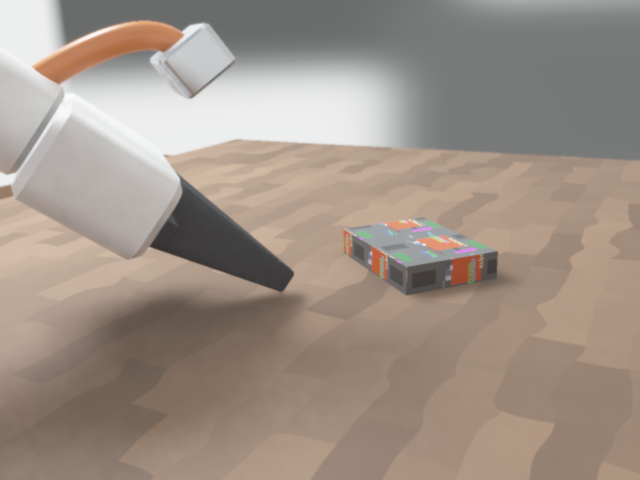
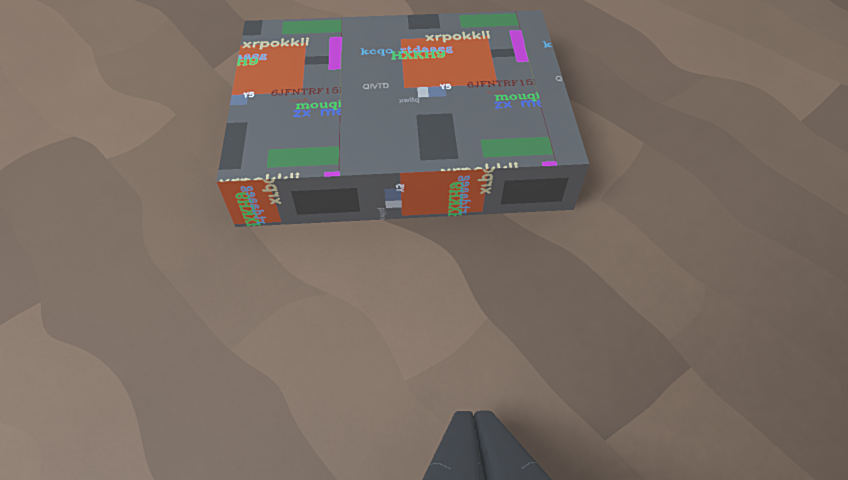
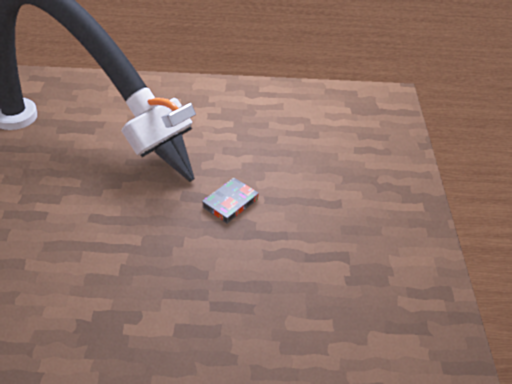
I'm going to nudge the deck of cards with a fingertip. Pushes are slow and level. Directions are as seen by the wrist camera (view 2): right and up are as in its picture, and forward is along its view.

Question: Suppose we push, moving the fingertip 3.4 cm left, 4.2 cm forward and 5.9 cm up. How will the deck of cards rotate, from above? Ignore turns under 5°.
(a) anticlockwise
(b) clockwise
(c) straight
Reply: b

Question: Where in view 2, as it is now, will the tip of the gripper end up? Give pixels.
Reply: [326, 156]

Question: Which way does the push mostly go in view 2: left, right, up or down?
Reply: up

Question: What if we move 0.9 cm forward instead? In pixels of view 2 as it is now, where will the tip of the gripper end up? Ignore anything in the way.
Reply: [469, 425]
